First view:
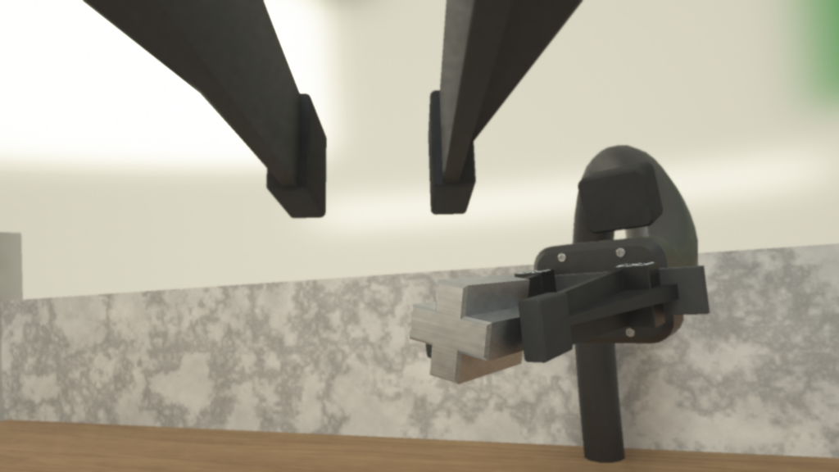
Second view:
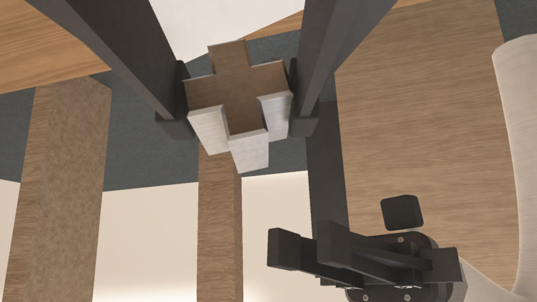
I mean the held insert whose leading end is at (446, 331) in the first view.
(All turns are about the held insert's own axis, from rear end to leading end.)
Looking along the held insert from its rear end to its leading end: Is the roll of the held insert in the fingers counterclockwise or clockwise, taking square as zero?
Counterclockwise
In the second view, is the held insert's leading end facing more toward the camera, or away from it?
Away
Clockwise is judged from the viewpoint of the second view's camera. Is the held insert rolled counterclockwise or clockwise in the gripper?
Counterclockwise
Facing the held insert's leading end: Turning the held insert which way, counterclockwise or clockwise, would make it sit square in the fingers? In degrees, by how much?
Counterclockwise, 12°
